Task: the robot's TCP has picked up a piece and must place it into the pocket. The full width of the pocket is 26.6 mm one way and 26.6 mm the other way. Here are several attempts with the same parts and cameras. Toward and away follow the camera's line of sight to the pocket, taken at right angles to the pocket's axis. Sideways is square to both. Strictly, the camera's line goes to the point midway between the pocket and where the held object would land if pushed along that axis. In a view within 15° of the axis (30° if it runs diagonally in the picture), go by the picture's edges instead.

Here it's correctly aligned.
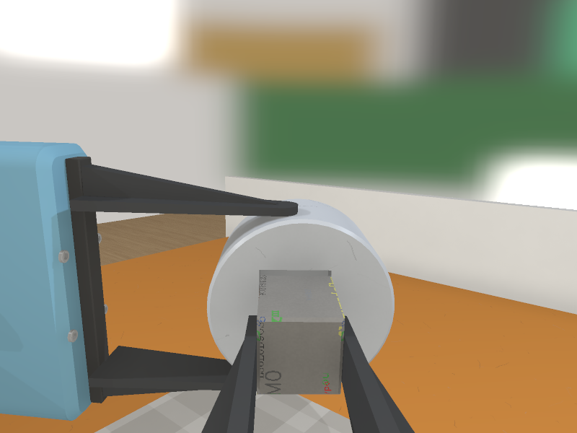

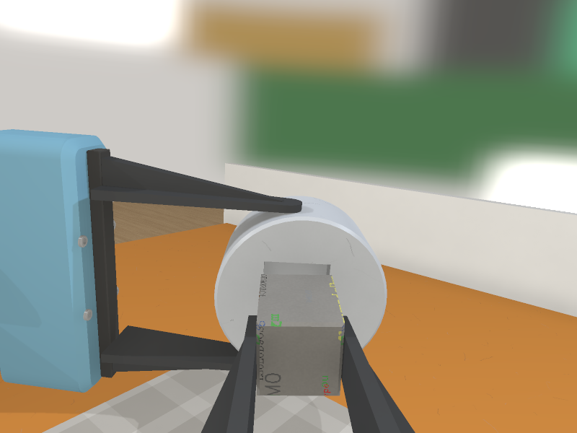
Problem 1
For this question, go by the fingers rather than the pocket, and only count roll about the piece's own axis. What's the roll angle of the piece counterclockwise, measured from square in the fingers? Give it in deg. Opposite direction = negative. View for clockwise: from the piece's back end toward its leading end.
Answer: 0.0

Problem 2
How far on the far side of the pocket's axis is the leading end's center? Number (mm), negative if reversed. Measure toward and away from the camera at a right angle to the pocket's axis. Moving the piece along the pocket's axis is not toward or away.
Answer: -3.5

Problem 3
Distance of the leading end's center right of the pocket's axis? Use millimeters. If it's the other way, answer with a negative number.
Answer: -0.3

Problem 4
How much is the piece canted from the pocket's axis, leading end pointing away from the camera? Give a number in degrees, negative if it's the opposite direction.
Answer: -1.4
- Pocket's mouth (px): (295, 293)
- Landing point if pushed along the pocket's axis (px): (293, 285)

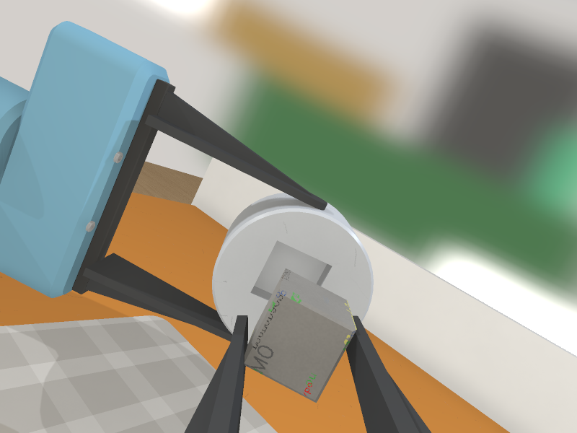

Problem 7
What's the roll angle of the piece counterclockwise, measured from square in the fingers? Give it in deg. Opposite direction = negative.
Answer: -26.5

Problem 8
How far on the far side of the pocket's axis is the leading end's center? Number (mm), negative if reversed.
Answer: 1.5

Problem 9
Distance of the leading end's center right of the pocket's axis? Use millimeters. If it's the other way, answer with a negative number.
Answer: 2.2

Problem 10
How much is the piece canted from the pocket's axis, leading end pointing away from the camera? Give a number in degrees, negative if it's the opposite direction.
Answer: 10.4
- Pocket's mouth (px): (291, 279)
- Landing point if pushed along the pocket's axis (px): (296, 282)

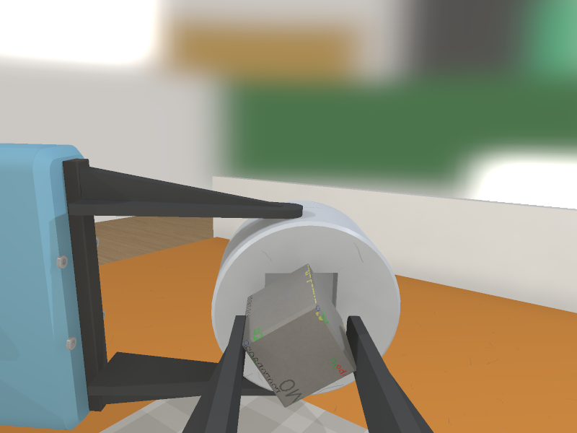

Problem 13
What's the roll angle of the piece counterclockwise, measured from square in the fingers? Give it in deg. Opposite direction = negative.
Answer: 31.5

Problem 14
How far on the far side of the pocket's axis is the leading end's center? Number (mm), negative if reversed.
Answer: -0.7

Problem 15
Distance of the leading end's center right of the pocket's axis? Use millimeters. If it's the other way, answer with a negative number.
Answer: -2.0

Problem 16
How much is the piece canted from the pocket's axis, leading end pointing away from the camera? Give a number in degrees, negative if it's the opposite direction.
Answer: 0.5
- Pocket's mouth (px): (300, 306)
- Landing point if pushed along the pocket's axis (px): (294, 306)

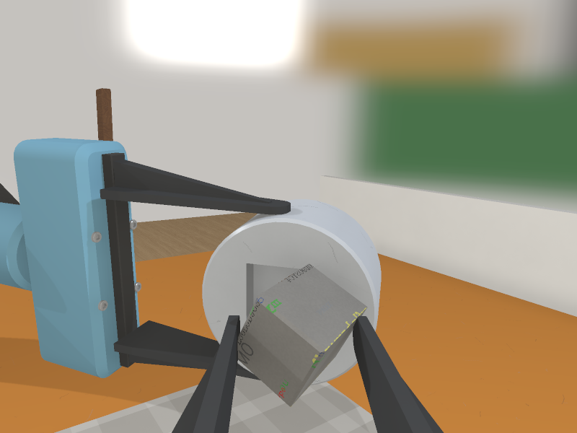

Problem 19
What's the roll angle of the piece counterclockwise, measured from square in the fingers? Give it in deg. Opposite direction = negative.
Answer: -25.2

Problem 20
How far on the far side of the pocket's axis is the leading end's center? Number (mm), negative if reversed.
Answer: -8.7

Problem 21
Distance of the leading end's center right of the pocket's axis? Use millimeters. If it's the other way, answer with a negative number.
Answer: 16.9

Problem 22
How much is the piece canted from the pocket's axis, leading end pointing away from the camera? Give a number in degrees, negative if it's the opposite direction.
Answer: -7.1
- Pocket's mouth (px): (278, 298)
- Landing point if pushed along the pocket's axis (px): (326, 300)

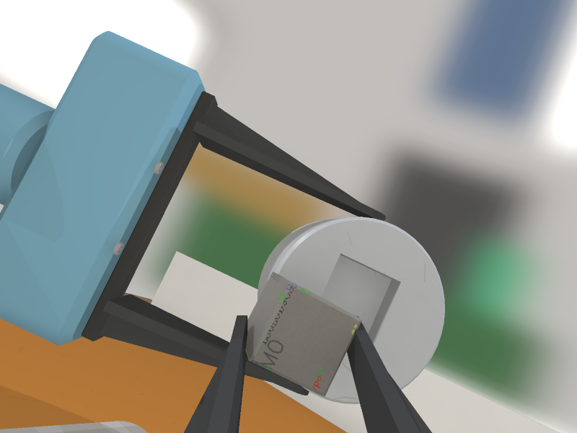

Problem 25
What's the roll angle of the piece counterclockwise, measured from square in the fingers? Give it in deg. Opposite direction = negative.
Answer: -27.4

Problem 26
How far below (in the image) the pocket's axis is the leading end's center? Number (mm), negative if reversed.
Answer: 5.7

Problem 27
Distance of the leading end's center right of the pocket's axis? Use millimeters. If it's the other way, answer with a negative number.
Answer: -27.4

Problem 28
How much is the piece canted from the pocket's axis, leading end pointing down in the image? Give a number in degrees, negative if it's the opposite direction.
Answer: 0.2
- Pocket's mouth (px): (357, 299)
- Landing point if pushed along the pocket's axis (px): (286, 317)
